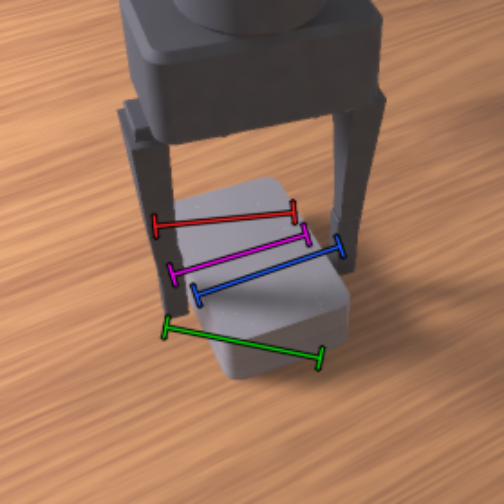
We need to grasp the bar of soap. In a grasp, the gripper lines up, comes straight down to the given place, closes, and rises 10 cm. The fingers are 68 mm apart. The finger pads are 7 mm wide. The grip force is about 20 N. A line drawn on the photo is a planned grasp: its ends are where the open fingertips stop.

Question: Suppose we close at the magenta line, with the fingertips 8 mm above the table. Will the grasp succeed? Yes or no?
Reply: Yes
